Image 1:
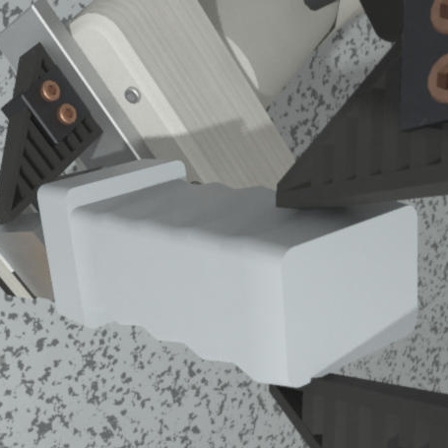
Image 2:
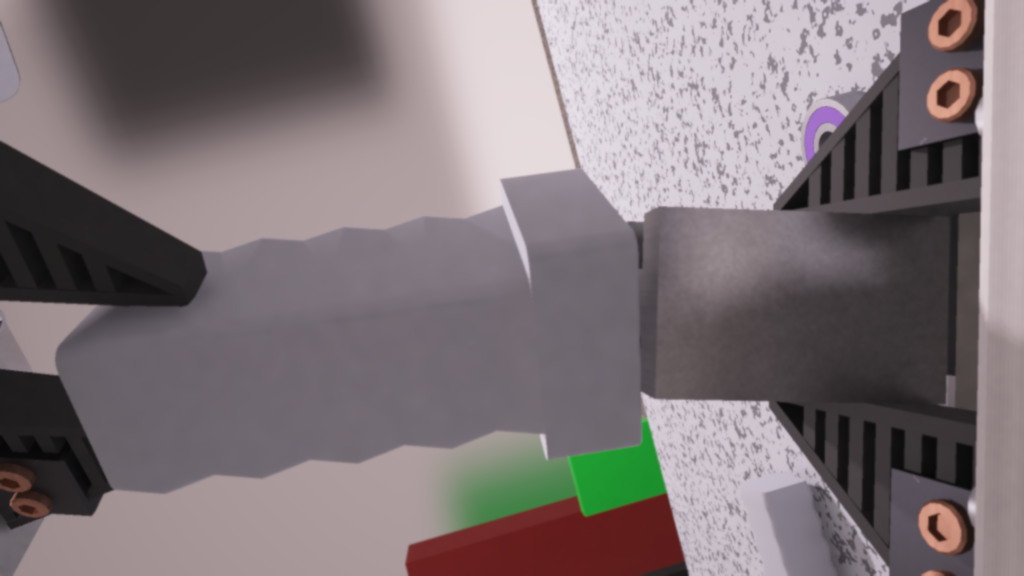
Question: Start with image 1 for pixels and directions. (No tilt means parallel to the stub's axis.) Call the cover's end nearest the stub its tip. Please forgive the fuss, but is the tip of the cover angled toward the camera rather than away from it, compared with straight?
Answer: Yes

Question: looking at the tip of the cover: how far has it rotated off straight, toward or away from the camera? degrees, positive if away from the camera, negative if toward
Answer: -6.0°

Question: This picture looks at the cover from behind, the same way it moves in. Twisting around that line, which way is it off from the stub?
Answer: Clockwise.

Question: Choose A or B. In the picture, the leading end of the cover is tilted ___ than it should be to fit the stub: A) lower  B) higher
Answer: B

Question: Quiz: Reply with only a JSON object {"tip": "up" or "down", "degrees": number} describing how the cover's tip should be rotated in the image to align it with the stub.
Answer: {"tip": "down", "degrees": 7.7}

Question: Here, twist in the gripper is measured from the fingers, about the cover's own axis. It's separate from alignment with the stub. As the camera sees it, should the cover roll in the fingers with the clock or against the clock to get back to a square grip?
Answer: with the clock

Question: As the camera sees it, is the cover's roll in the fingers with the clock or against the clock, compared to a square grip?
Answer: against the clock

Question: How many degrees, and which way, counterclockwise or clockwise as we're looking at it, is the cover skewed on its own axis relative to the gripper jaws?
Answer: 18.3 degrees counterclockwise
